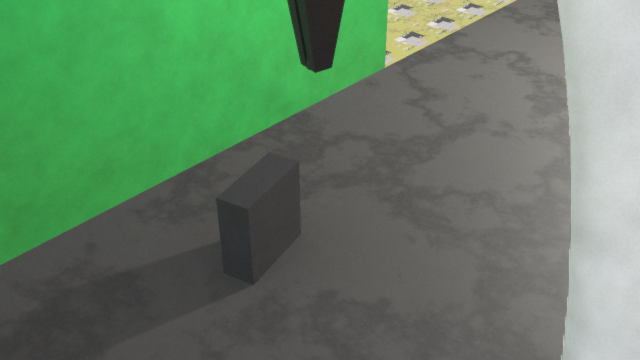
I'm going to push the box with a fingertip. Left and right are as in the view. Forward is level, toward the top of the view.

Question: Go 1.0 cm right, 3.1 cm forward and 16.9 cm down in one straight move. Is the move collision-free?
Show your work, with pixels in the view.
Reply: Path of the gripper's tip: [316, 67] to [328, 228]
Height above the table: 19.3 cm to 2.4 cm
Nothing is in the way.
Answer: Yes
